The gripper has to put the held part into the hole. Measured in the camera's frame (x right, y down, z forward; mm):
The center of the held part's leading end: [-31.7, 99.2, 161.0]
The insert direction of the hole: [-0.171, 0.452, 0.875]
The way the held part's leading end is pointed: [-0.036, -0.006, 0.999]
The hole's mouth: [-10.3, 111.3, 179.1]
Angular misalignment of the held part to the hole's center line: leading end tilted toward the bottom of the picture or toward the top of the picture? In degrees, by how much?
up, 28 degrees
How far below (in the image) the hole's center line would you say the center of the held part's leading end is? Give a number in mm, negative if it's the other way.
-2
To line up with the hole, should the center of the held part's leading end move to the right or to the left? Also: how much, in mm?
right, 25 mm
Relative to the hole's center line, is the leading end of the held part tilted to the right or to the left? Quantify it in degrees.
right, 7 degrees
